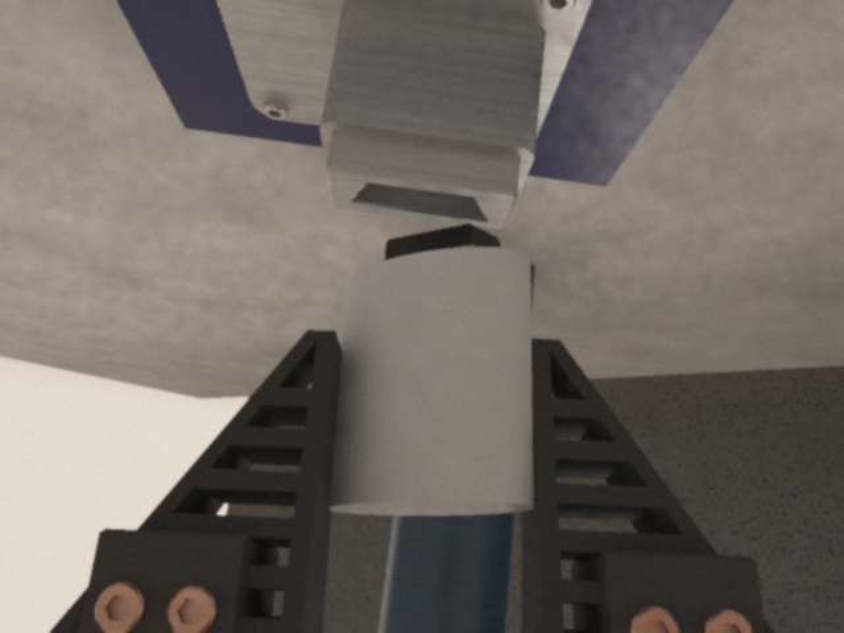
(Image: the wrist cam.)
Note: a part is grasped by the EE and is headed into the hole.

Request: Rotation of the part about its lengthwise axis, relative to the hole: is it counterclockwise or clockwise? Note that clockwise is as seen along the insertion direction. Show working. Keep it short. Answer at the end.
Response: Across its tip, its midline runs from (386, 249) to (488, 229)
Matched to the hole, that would run from (379, 235) to (491, 243)
So it's rolled about 29° counterclockwise
So: Counterclockwise

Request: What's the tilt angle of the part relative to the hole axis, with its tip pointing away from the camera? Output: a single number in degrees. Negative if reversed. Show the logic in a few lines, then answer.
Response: If it were straight, the part would be seen about 69° from end-on
It's seen about 61° from end-on
Its tail end leans 69 - 61 = 8° towards the camera, so its tip points away from the camera
So: 8

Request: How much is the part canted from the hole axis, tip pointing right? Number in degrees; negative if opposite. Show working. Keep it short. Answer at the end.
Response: Tip at (435, 239)
30 mm back along its center line: (428, 429)
If it were straight, that would be at (410, 431)
The difference has a component of 16.4 px right
At about 7.03 px/mm, that's 16.4 / 7.03 = 2.3 mm
Its tail end leans asin(2.3 / 30) = 4° that way, so its tip points left
So: -4

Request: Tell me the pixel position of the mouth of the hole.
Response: (419, 201)

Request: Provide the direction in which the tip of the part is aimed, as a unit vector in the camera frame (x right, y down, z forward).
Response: [0.04, -0.92, 0.38]

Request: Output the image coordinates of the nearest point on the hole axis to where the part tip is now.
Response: (414, 239)

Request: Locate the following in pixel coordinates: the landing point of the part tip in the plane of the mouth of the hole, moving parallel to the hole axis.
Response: (440, 201)
